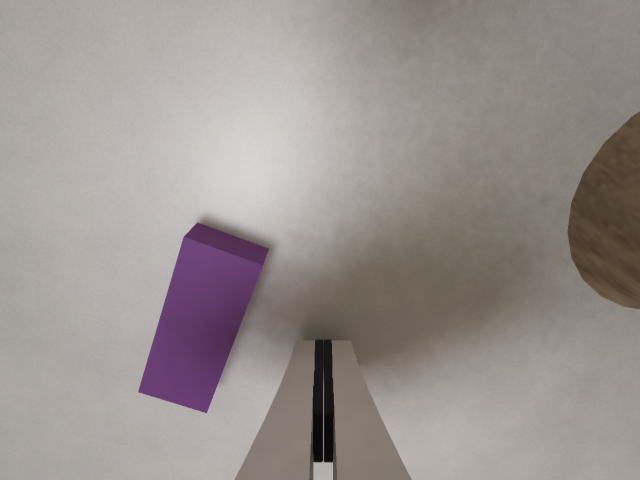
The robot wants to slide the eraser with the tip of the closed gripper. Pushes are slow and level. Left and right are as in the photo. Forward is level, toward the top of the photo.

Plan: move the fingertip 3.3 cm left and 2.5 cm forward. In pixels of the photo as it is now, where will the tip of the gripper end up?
[214, 292]

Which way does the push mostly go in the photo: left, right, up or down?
left

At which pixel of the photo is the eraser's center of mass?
[202, 321]

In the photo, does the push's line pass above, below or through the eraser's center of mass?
Above it

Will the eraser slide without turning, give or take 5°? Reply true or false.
false
